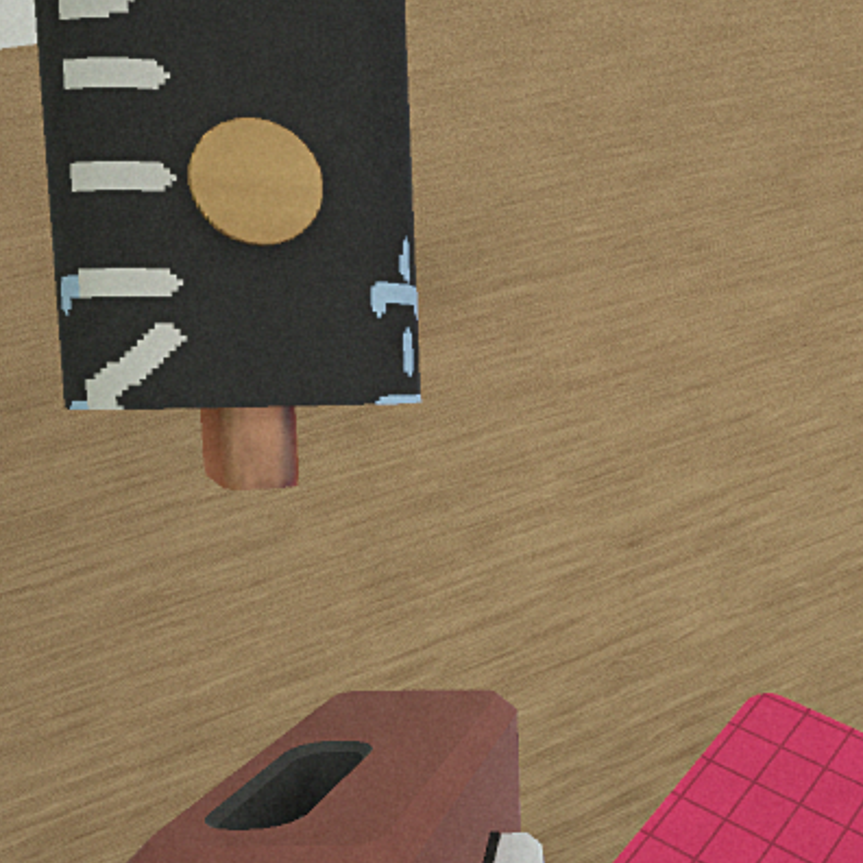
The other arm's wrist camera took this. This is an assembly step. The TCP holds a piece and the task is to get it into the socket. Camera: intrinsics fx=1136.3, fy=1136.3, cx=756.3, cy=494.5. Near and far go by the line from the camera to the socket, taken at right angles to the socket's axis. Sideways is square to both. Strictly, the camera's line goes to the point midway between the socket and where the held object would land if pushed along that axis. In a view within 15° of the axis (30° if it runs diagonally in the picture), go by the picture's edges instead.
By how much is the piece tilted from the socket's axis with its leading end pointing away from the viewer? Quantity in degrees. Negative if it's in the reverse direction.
0
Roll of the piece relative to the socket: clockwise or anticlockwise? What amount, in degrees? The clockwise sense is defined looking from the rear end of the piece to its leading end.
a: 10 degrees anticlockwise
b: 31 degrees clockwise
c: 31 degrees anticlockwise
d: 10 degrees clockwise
c
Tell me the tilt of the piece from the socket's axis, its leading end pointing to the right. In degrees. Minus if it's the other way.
0
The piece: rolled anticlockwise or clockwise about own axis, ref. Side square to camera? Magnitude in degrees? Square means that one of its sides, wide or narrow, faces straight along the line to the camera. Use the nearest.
7 degrees anticlockwise
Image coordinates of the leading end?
[249, 480]
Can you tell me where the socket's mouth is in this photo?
[295, 780]
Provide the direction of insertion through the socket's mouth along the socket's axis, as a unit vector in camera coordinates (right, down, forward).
[0.01, 0.99, 0.11]
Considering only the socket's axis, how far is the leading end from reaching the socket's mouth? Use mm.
25.7 mm
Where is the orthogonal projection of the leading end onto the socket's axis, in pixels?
[279, 479]
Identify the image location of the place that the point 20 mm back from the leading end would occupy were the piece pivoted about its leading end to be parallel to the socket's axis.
[235, 233]
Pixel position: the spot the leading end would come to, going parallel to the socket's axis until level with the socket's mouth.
[266, 780]
